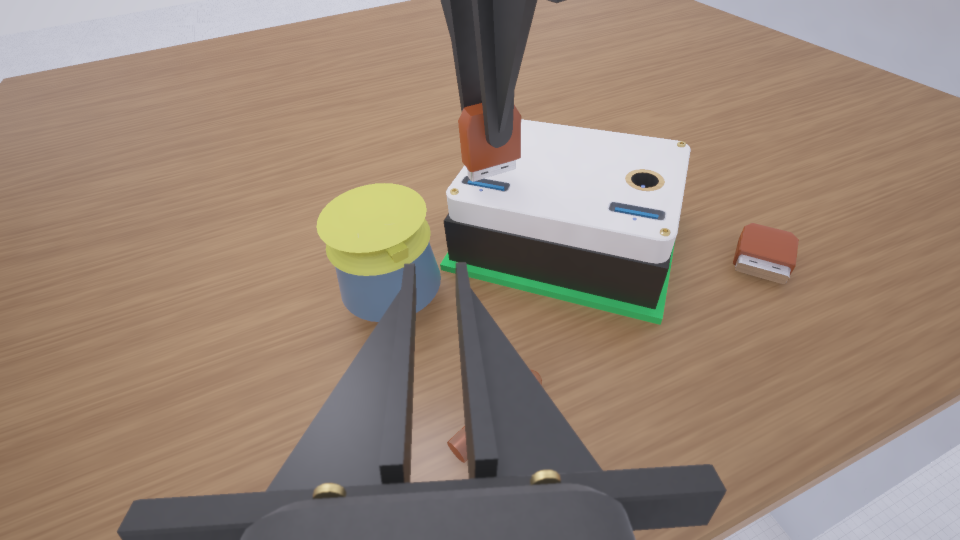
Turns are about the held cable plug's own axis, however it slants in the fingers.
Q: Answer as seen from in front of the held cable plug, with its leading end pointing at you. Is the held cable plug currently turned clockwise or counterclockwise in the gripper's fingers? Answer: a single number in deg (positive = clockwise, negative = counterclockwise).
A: -13
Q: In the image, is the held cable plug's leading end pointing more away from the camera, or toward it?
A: away
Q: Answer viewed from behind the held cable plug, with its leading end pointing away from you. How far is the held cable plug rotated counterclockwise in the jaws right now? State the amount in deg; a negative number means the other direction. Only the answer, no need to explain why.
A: -13
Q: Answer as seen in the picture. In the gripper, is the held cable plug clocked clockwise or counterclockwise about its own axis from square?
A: clockwise
